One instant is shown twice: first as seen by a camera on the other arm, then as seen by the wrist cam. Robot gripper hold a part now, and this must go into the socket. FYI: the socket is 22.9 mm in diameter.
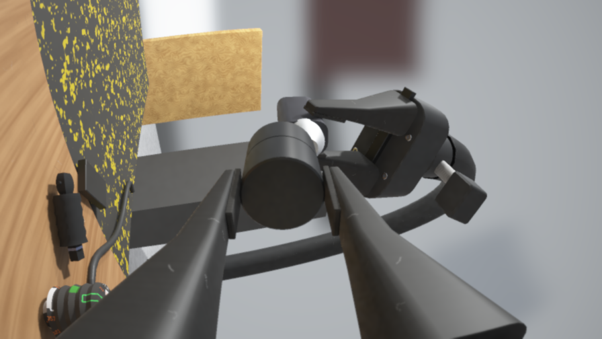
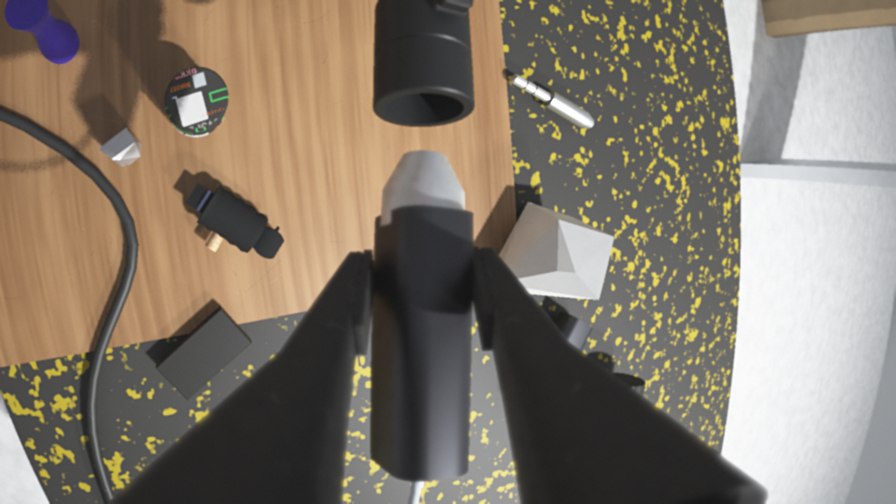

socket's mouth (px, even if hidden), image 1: (281, 153)
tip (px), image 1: (307, 148)
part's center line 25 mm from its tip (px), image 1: (302, 132)
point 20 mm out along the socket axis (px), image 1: (280, 135)
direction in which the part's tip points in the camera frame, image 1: [0.09, 0.42, -0.90]
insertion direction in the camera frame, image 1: [0.06, 0.46, -0.89]
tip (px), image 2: (424, 156)
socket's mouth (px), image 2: (423, 109)
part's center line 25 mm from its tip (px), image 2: (421, 257)
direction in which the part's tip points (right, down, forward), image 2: [0.02, -0.99, 0.11]
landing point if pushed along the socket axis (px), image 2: (422, 88)
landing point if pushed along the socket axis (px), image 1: (310, 166)

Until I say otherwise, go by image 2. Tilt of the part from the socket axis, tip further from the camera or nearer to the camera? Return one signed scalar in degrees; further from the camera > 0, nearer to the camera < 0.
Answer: 0

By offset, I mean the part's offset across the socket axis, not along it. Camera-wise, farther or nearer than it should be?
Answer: Nearer

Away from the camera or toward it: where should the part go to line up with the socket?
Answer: Away from it

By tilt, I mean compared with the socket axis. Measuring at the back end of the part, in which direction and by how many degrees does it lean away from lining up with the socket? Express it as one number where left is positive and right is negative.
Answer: +3°

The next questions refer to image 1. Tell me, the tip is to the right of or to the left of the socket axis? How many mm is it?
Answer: right, 12 mm

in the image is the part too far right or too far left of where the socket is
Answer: too far right

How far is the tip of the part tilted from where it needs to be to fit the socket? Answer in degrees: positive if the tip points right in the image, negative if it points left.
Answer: +2°

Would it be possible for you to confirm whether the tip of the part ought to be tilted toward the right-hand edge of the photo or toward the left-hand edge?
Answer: It ought to be tilted toward the left-hand edge.
